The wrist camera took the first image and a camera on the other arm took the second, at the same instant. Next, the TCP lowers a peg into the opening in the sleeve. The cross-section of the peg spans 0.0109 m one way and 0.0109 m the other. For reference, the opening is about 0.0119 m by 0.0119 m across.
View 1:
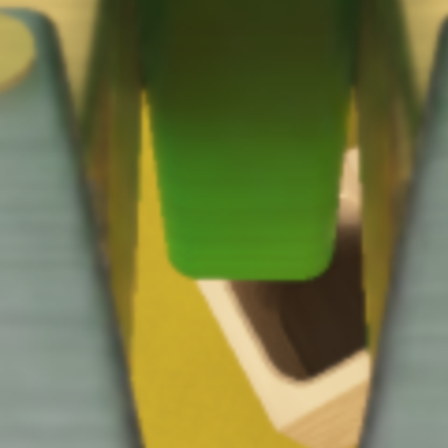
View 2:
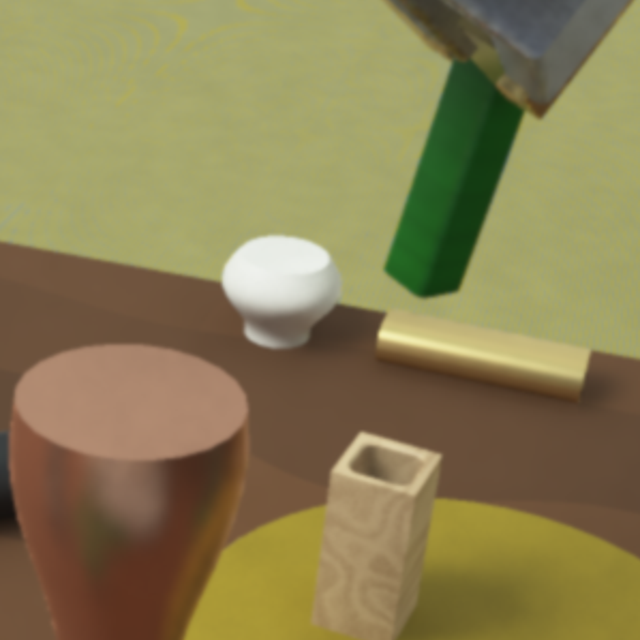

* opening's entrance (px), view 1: [316, 286]
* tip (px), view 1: [249, 198]
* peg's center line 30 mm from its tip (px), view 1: [248, 66]
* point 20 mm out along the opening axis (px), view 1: [281, 251]
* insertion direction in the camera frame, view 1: [0.17, 0.26, 0.95]
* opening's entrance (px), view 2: [387, 463]
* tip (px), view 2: [421, 280]
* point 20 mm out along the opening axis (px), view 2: [402, 366]
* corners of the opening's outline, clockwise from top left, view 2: [367, 440], [428, 457], [408, 487], [346, 469]
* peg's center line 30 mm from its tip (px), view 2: [477, 118]
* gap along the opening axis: 37 mm
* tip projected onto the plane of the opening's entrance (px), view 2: [392, 461]
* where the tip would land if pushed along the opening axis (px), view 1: [319, 271]
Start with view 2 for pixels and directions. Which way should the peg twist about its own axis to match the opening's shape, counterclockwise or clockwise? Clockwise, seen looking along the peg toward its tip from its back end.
counterclockwise
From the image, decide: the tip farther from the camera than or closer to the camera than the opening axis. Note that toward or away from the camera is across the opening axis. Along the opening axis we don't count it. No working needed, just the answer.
farther
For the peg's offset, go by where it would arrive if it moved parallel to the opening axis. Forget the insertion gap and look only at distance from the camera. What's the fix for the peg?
Move it toward the camera.
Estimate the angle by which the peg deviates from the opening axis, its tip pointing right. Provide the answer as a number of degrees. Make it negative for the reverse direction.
-9
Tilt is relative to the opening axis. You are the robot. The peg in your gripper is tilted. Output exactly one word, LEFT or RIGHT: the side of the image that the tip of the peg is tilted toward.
LEFT
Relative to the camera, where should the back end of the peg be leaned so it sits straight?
Away from the camera
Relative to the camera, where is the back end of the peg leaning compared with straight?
Toward the camera
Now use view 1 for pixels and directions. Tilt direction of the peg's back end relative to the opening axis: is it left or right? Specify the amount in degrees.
right, 8°
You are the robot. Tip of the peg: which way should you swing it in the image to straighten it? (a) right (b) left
a
